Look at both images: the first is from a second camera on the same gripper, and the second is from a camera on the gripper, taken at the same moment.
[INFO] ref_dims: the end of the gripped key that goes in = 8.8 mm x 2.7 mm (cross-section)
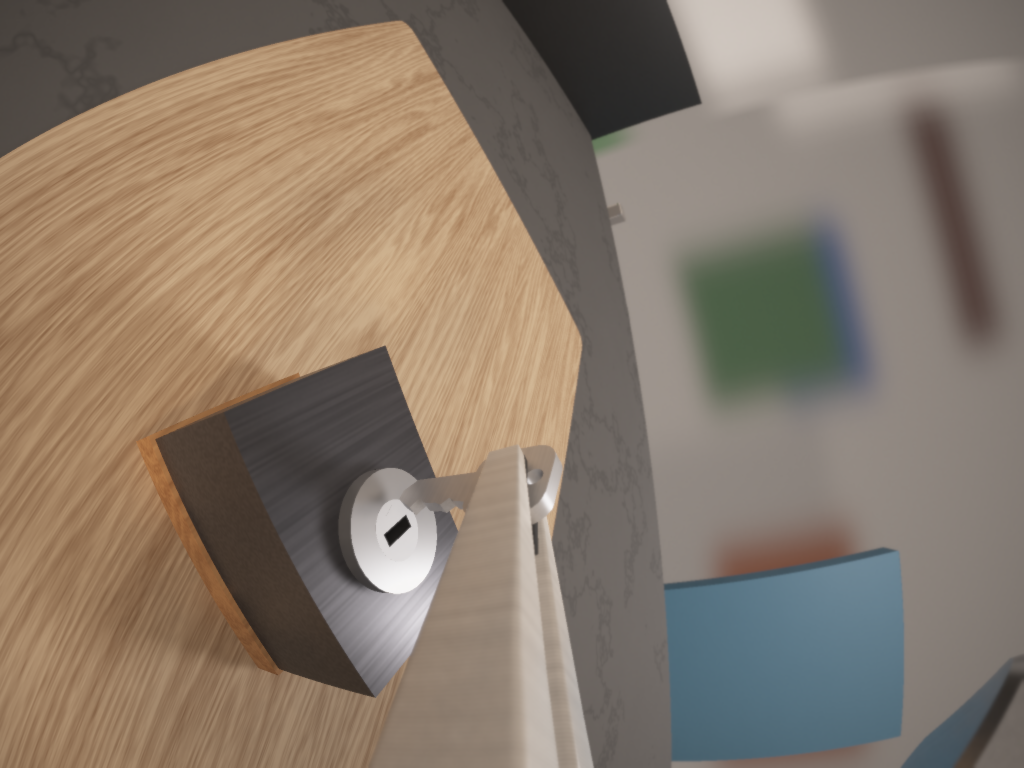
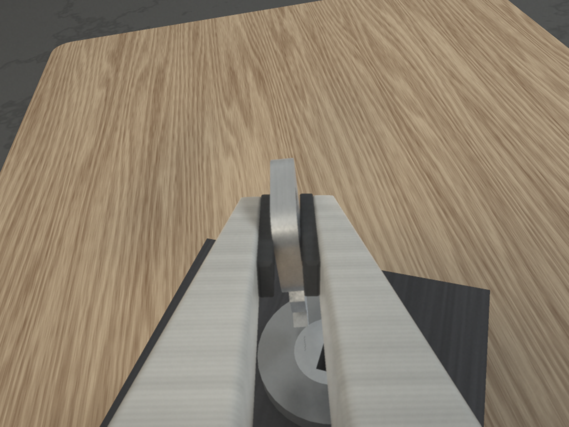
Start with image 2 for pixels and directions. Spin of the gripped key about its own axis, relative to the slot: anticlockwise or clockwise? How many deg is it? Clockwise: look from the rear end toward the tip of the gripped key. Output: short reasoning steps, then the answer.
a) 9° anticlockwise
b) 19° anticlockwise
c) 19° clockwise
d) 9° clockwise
Across its tip, its midline runs from (295, 321) to (308, 320)
Matched to the slot, that would run from (295, 320) to (308, 322)
So it's rolled about 19° anticlockwise
So: b
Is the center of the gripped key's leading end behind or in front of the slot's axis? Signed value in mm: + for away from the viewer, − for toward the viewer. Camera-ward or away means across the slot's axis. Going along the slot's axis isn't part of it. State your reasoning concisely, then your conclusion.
Image 2: tip at (301, 321), slot at (330, 349)
Image 1: tip at (404, 498), slot at (397, 530)
Let g be the gap along the axis, d the offset away from image 2's camera, and s the offset to the right in image 2
s ≈ -5.2 mm
In image 2 it looks 5.9 mm out along the axis: 0.49 g + 0.87 d + 0.04 s = 5.9
In image 1 it looks 2.0 mm out along the axis: 0.74 g + 0.43 d + 0.52 s = 2.0
Solving: g = 3.4 mm, d = 5.1 mm
So: +5.1
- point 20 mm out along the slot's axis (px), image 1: (467, 526)
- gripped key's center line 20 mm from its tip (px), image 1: (476, 490)
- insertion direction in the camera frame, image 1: [-0.87, 0.21, 0.44]
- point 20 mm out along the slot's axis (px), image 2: (326, 290)
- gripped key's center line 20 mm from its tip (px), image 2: (292, 258)
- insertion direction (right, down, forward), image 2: [0.10, 0.71, 0.70]
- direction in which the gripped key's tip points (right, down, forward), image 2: [0.10, 0.71, 0.70]
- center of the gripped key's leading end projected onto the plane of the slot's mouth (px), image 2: (303, 330)
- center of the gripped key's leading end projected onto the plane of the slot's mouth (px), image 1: (393, 500)
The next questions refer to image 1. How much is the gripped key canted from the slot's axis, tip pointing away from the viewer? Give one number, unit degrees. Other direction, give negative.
0
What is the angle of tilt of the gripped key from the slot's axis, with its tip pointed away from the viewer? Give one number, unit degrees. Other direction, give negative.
0
